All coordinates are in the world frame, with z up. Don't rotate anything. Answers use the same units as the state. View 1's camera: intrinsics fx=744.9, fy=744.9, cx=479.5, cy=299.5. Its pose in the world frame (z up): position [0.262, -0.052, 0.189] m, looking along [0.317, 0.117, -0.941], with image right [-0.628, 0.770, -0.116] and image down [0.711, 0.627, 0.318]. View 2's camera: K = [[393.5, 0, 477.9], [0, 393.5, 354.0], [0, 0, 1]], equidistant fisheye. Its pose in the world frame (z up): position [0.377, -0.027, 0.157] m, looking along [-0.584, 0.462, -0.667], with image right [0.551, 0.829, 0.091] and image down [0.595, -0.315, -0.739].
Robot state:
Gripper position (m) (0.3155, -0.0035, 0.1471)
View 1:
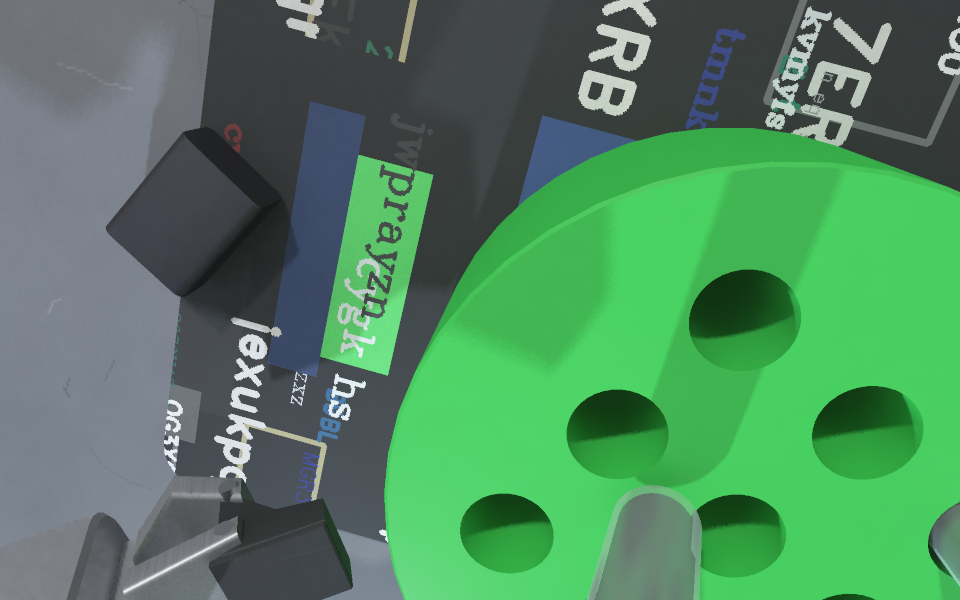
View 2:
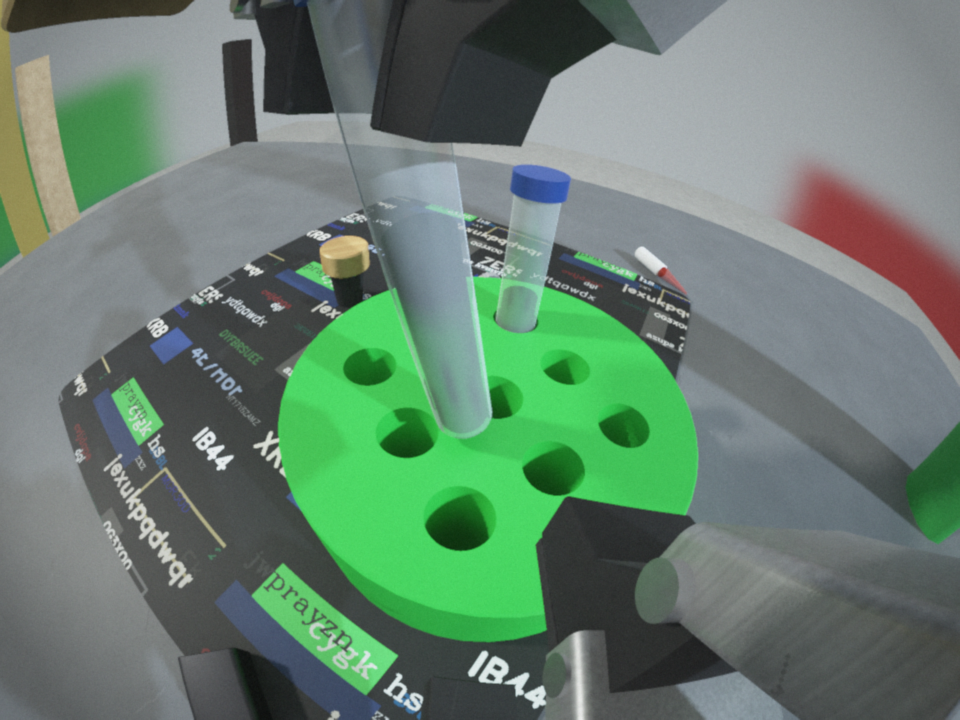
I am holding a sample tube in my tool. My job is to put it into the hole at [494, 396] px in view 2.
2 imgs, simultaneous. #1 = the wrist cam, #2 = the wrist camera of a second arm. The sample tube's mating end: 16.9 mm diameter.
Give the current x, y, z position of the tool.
(0.3155, -0.0035, 0.1471)
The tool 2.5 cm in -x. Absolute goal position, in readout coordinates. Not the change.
(0.2905, -0.0035, 0.1471)
